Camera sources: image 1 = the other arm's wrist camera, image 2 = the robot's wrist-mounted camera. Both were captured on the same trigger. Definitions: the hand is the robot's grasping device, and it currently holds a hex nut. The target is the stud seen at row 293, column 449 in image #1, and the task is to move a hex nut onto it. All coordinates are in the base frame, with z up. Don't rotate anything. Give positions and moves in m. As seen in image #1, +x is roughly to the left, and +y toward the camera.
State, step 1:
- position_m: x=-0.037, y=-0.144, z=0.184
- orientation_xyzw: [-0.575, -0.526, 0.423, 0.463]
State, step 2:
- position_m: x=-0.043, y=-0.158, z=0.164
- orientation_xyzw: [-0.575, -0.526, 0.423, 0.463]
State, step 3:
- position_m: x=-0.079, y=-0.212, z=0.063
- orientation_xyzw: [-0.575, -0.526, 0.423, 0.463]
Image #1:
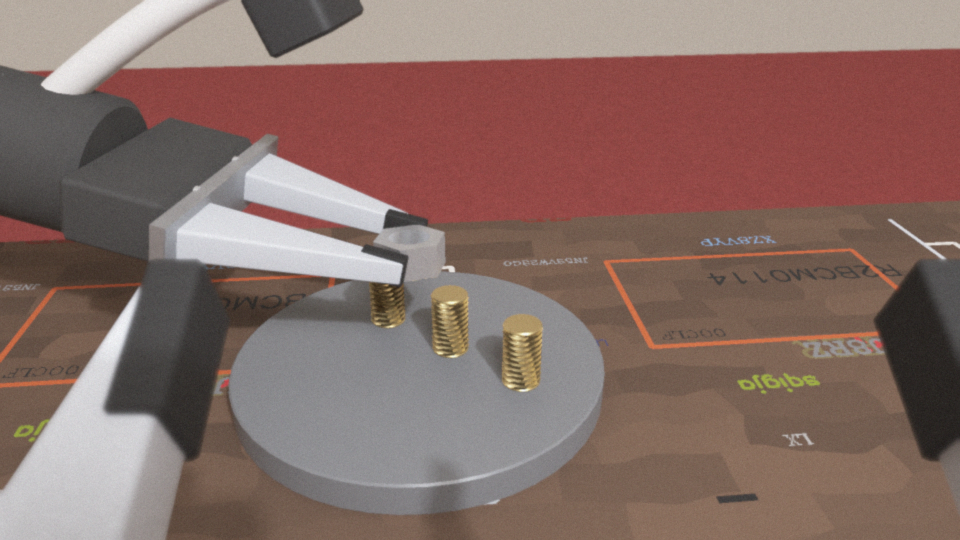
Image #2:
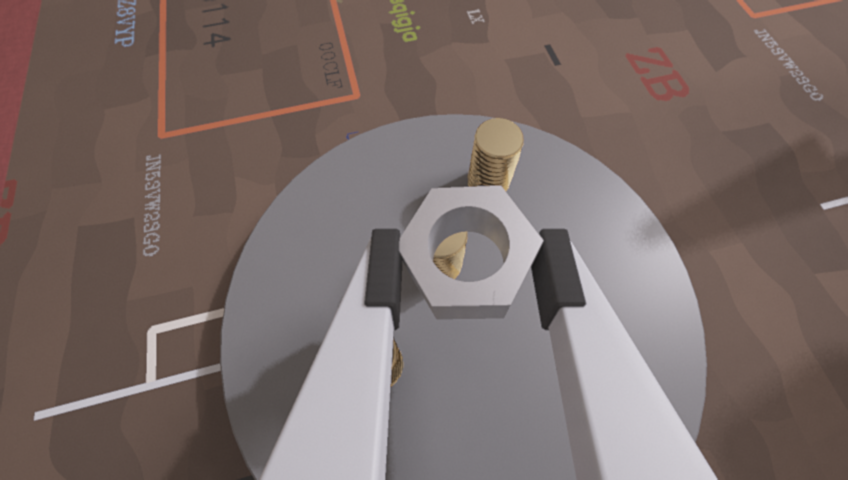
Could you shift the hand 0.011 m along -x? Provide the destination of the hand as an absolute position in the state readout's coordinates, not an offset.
x=-0.090, y=-0.212, z=0.063

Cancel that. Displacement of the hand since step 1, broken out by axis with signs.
x=-0.042, y=-0.068, z=-0.121

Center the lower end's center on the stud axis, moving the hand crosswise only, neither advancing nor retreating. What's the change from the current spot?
x=-0.015, y=-0.005, z=0.000
